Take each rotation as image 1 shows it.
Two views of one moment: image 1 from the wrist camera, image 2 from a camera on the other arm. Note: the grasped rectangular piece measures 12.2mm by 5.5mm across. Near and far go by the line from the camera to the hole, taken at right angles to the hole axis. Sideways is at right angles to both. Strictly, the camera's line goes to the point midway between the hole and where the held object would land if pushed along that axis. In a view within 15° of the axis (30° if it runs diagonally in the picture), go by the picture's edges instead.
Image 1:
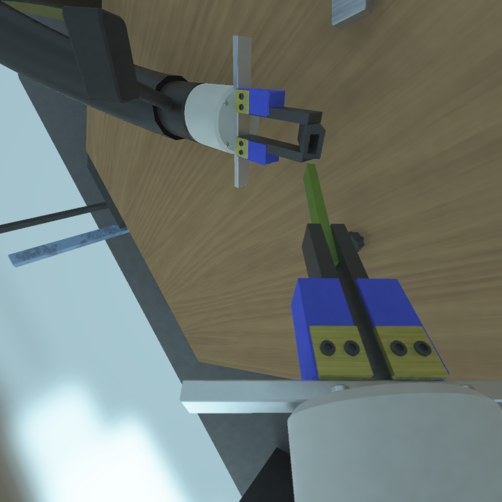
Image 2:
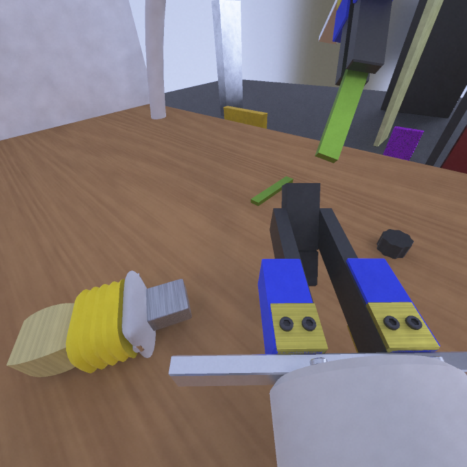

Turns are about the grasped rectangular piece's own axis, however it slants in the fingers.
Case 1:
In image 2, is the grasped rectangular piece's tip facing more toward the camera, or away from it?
Toward
